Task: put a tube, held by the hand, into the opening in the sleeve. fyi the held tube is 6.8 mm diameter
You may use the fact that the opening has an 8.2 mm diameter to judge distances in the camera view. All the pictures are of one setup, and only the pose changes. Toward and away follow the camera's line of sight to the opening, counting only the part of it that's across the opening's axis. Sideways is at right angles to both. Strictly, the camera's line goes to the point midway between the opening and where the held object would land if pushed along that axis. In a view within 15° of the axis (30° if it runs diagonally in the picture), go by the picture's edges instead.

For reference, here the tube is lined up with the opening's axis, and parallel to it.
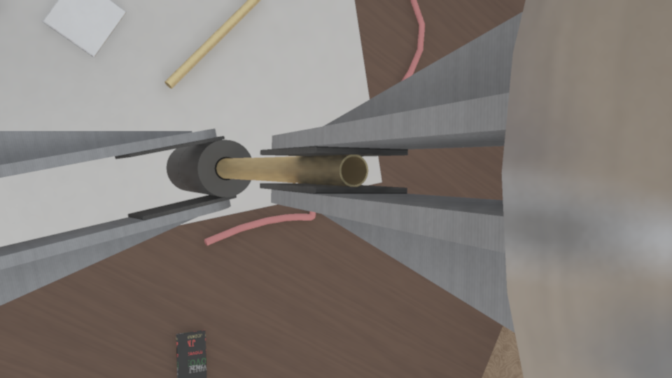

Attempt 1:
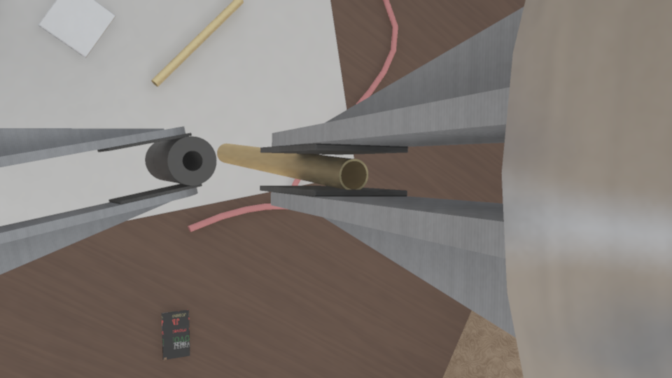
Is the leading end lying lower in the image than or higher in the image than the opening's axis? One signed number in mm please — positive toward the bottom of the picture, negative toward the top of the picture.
-3
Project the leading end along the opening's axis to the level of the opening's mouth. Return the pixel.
(197,153)
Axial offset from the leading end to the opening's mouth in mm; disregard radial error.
Hard to tell when looking along the axis: probably 25 to 53 mm. A look from the side would settle it.

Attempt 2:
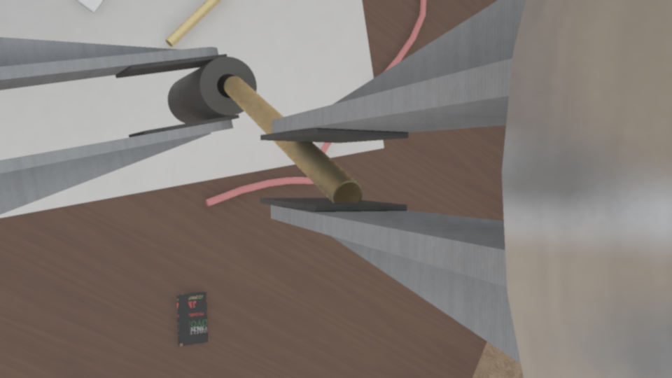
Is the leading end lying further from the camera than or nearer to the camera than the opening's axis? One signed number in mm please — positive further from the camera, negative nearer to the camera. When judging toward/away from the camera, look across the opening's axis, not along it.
1
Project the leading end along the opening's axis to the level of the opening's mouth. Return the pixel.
(232,86)
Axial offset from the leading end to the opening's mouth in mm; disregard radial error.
1 mm

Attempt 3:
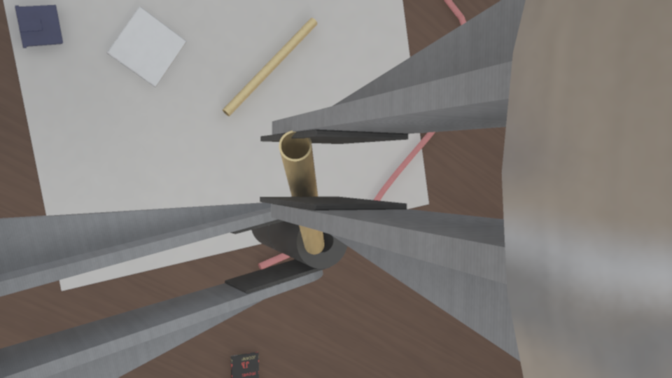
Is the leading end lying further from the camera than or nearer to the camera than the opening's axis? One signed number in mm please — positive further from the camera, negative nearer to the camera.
-3
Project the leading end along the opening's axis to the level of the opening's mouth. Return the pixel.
(312,243)
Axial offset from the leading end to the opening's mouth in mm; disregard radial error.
2 mm

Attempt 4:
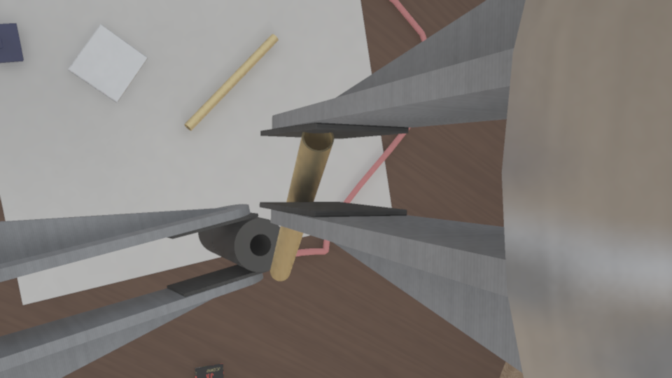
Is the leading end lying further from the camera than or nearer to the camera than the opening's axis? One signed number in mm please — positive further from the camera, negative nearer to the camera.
4
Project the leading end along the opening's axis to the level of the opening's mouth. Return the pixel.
(263,264)
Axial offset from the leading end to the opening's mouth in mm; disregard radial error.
17 mm
